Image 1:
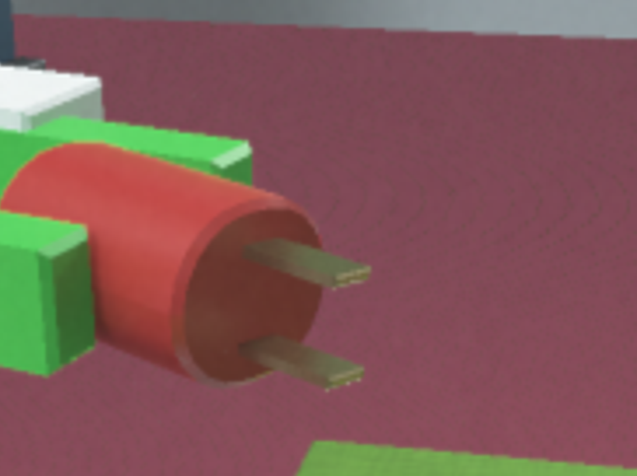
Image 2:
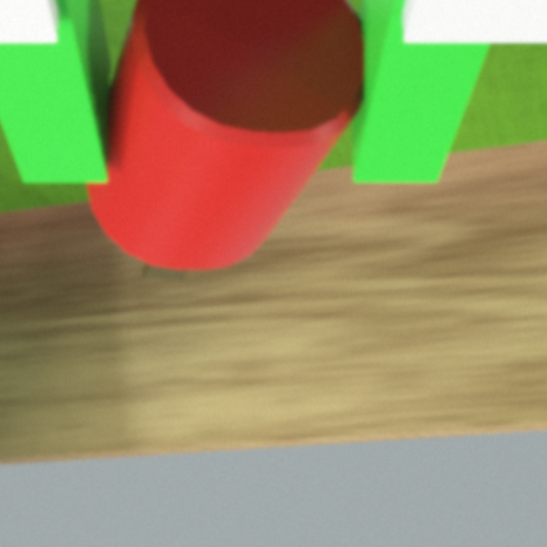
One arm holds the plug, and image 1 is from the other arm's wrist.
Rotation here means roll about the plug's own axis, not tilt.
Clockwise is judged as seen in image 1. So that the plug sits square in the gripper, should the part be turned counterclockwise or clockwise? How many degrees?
Counterclockwise, 5°
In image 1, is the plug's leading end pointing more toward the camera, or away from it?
Toward
